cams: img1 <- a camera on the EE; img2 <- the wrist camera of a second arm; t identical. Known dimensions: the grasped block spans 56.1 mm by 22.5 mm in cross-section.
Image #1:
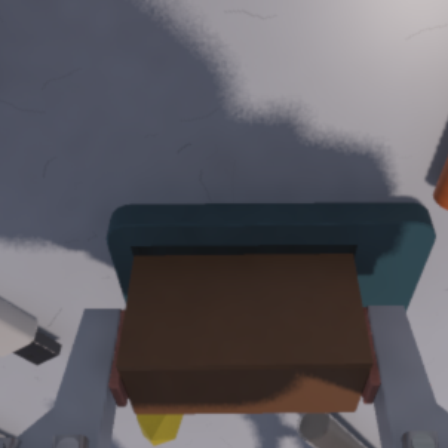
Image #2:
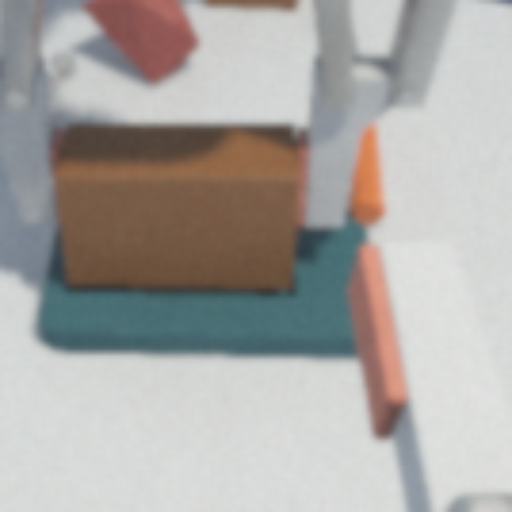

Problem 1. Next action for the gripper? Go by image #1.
It's lined up and straight, so push it straight in.
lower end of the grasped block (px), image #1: (243, 281)
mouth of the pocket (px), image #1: (244, 277)
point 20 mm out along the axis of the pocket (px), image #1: (244, 336)
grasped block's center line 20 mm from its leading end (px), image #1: (244, 341)
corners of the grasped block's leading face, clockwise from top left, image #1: (137, 255), (349, 253), (338, 304), (150, 306)
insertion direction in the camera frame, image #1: [-0.01, -0.81, 0.59]
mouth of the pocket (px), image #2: (181, 261)
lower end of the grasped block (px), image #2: (180, 259)
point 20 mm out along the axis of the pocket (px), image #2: (179, 200)
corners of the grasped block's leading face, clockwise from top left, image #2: (81, 231), (286, 234), (288, 289), (71, 284)
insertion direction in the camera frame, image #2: [0.06, 0.73, 0.68]
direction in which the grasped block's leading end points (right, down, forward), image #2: [0.05, 0.74, 0.67]
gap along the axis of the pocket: 1.2 mm
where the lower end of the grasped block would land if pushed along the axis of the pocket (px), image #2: (180, 262)
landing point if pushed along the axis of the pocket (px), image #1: (243, 278)
